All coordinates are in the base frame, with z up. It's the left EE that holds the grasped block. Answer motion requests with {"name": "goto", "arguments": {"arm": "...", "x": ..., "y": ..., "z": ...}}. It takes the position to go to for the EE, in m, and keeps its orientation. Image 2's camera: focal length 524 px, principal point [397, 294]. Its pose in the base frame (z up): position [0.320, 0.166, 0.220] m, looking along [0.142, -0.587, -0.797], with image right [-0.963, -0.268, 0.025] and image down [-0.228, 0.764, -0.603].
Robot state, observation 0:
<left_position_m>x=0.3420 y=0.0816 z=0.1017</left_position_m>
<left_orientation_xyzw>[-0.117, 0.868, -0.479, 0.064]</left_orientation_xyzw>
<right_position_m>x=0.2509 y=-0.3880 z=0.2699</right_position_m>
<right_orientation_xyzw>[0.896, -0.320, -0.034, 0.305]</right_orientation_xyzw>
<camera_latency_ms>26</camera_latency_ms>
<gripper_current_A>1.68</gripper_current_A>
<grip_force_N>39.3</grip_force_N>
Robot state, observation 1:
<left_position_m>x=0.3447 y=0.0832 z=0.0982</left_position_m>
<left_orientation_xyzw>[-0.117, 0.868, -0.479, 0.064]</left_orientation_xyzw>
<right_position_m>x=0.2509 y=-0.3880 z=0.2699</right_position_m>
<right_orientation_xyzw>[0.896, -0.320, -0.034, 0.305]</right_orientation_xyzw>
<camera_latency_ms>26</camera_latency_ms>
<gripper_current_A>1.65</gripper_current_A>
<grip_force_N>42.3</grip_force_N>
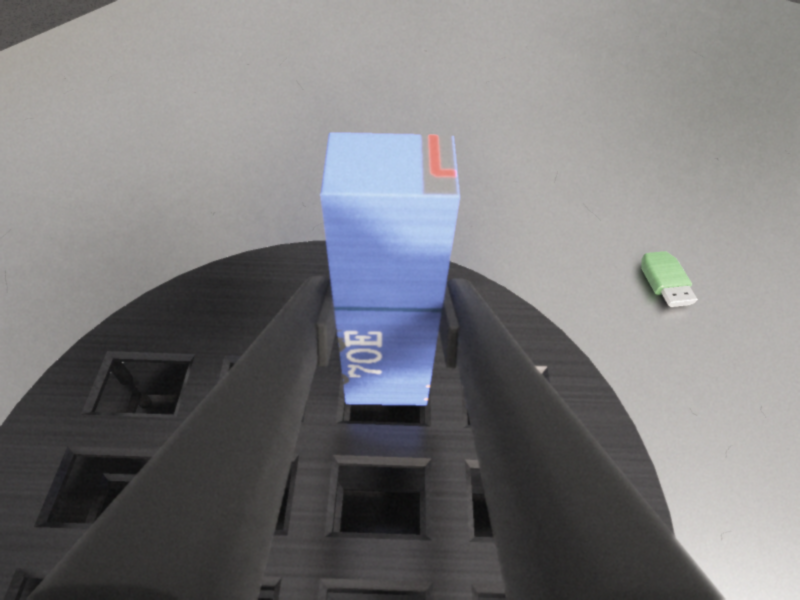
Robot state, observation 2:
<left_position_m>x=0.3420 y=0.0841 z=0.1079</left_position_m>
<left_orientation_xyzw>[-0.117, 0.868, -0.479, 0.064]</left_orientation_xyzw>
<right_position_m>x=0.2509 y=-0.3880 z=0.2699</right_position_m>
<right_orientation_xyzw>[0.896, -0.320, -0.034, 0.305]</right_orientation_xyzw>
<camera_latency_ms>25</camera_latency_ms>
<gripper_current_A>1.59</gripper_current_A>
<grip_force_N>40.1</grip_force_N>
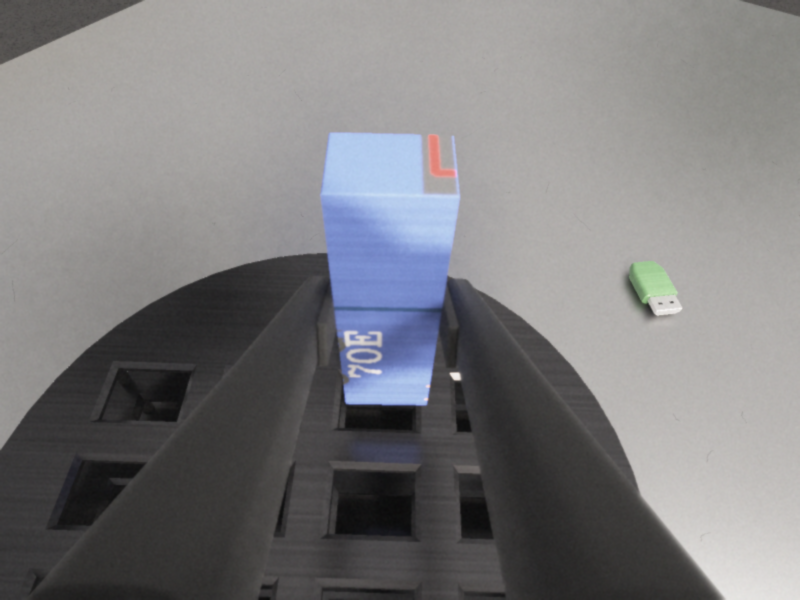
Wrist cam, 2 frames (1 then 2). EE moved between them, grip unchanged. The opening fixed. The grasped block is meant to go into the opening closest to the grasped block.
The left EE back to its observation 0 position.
{"name": "goto", "arguments": {"arm": "left", "x": 0.3420, "y": 0.0816, "z": 0.1017}}
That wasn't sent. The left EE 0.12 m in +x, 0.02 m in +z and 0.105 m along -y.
{"name": "goto", "arguments": {"arm": "left", "x": 0.4620, "y": -0.0209, "z": 0.1279}}
